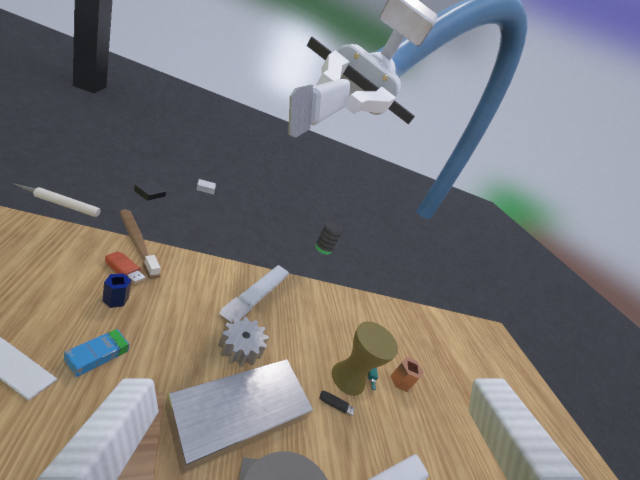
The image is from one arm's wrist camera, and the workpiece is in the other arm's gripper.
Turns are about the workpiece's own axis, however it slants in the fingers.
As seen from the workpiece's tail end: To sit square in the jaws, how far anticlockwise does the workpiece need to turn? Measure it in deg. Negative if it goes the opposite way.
28
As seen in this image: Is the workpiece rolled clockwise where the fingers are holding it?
No
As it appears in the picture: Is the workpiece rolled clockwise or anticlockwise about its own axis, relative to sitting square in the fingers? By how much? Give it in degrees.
Anticlockwise, 28 deg
